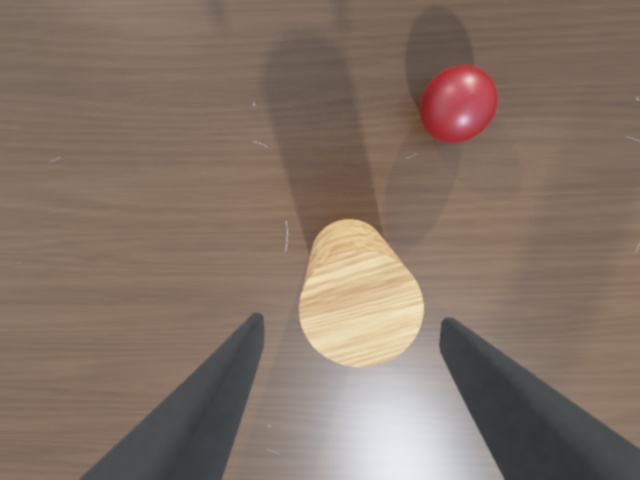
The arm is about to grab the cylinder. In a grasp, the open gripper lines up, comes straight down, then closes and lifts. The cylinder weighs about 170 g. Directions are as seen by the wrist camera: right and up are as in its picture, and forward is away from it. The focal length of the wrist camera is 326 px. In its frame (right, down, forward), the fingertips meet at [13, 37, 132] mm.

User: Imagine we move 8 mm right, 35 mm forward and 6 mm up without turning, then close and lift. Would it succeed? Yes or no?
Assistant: Yes

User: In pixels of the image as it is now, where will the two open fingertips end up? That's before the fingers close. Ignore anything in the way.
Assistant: [291, 298] and [430, 301]

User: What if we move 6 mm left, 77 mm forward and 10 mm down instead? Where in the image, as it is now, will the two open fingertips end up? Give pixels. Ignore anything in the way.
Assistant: [276, 311] and [387, 314]

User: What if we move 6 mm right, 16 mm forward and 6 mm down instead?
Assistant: [283, 333] and [441, 337]
